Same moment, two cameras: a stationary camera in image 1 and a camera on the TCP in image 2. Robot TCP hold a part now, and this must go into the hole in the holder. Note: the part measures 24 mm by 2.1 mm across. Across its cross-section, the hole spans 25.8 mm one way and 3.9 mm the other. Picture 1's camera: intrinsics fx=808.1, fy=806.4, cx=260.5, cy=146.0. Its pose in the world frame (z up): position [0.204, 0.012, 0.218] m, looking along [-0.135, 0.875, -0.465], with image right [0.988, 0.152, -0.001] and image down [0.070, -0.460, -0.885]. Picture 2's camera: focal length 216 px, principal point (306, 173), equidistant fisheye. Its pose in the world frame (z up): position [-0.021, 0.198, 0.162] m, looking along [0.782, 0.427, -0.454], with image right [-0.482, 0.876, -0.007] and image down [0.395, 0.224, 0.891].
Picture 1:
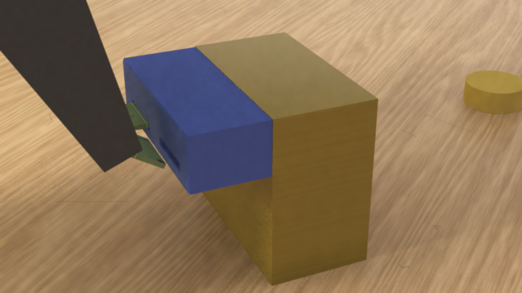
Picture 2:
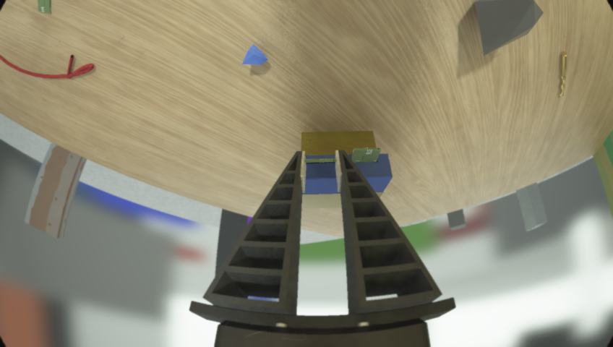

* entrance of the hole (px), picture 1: (169, 153)
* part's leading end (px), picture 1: (156, 153)
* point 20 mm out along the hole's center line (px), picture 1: (121, 163)
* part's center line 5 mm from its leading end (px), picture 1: (145, 149)
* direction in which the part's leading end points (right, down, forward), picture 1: [0.78, 0.31, 0.55]
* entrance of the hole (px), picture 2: (320, 161)
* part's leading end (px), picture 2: (320, 159)
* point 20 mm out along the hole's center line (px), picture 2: (320, 149)
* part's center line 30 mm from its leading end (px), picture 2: (320, 160)
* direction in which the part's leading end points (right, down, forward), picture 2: [0.06, -0.09, 0.99]
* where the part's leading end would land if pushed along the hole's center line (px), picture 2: (320, 162)
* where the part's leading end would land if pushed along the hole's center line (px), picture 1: (169, 150)
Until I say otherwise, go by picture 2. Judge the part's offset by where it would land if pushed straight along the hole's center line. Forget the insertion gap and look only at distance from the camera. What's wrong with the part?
Too close to the camera.
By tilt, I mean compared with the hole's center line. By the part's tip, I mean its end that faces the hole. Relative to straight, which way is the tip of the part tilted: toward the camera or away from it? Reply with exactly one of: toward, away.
away
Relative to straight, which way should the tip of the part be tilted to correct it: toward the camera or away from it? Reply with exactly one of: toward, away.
toward
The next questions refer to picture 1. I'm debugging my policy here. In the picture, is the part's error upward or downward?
Upward
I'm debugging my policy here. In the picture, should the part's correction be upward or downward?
Downward
